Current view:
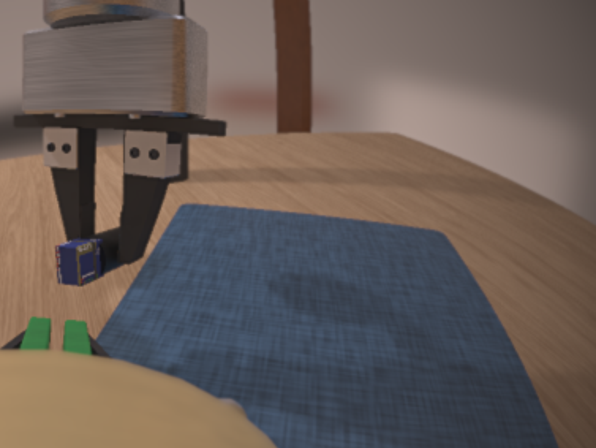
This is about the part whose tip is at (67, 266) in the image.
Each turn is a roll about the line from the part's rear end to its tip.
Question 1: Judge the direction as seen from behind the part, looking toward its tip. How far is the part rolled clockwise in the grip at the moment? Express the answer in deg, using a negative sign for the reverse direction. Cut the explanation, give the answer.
7
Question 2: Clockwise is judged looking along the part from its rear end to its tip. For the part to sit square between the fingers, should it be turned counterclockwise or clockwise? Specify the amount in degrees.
7° counterclockwise
